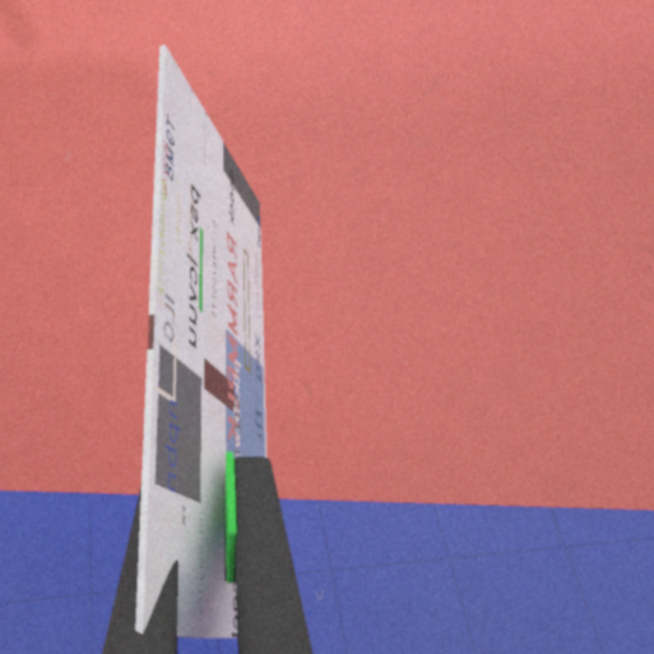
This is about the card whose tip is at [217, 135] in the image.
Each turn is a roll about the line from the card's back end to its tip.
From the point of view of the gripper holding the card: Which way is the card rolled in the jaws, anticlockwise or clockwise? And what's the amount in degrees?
19.8 degrees anticlockwise

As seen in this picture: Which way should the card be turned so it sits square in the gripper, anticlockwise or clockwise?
Clockwise
